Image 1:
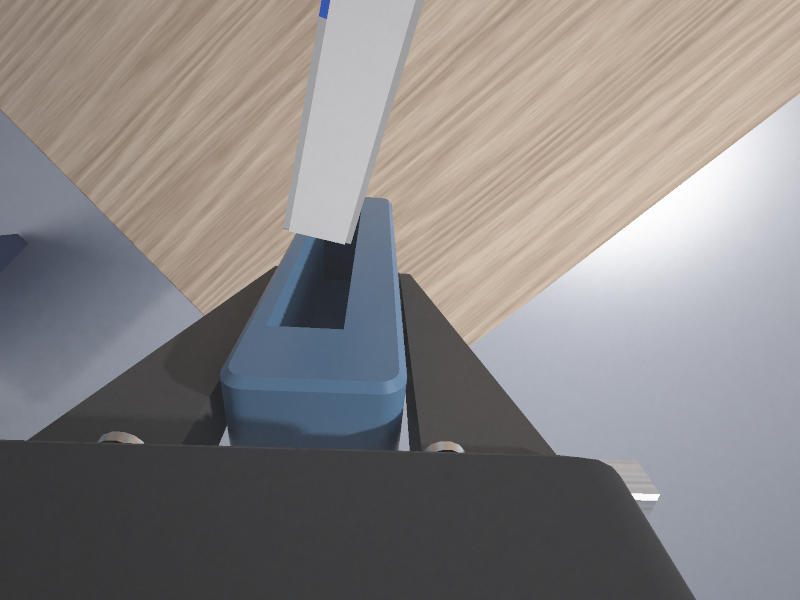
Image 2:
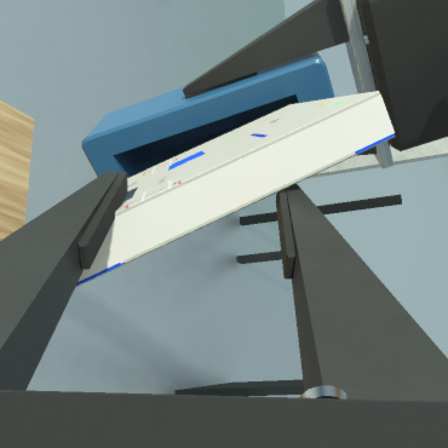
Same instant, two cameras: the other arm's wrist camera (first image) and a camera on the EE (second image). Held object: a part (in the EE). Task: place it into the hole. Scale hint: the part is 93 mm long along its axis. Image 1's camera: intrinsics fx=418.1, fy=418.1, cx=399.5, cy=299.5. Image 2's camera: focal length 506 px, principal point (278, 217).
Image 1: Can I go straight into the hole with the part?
No. Swing the part's back end 12 degrees left and 15 degrees to the far side, pivoting on its leading end. Roll it 4 degrees clockwise, as seen from its back end. Then guide it straight in.
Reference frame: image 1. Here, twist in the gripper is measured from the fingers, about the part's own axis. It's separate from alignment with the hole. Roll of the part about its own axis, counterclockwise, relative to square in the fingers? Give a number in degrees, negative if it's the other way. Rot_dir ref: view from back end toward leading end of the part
+28
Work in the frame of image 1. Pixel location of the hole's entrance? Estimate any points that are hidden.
(330, 244)
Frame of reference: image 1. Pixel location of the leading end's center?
(333, 140)
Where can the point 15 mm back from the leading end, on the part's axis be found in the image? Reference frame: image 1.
(347, 77)
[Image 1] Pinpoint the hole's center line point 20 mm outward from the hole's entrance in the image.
(331, 169)
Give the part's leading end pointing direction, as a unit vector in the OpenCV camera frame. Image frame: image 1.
[-0.31, 0.71, 0.63]
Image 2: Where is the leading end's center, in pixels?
(201, 160)
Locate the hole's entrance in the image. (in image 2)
(208, 139)
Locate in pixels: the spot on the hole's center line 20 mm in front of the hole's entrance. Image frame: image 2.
(205, 155)
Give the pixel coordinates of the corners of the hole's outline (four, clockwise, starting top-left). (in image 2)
(112, 155), (296, 93), (305, 123), (126, 182)
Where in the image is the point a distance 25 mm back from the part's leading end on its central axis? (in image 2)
(205, 165)
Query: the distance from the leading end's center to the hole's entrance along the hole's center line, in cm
2.7
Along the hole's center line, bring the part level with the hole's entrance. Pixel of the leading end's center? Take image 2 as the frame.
(206, 138)
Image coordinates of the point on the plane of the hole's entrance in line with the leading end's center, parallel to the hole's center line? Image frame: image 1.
(332, 243)
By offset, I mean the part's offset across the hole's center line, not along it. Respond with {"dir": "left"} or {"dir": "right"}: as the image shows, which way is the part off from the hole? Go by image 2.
{"dir": "left"}
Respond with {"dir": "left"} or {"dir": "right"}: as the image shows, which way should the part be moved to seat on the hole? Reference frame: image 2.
{"dir": "right"}
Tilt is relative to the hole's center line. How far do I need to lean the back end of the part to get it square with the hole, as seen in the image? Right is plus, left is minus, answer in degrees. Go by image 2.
-4°
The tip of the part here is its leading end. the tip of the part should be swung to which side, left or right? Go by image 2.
right
